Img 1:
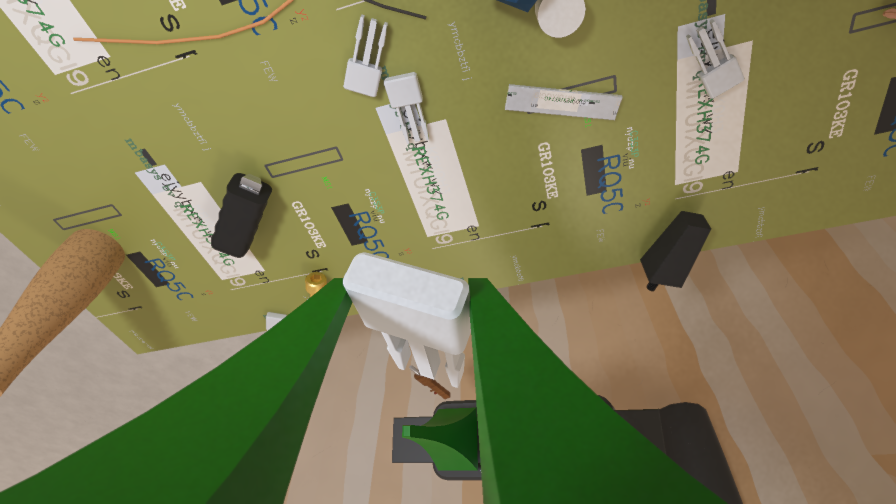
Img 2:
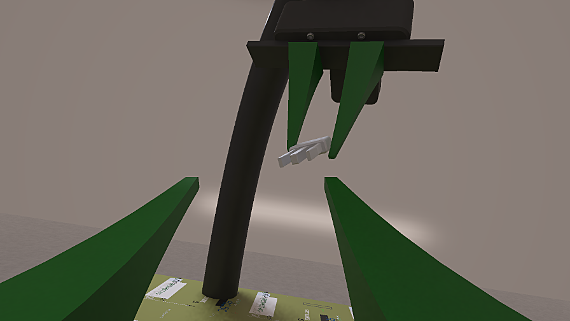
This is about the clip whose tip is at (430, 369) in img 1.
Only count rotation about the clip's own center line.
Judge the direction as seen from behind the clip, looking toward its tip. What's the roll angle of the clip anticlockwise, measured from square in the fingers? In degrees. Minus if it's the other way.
-19
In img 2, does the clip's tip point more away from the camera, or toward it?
Toward
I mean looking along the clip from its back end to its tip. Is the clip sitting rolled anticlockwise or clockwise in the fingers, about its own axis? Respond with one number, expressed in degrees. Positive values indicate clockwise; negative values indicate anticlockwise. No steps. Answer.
19
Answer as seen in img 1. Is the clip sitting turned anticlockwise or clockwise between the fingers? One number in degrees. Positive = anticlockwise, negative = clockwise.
-19
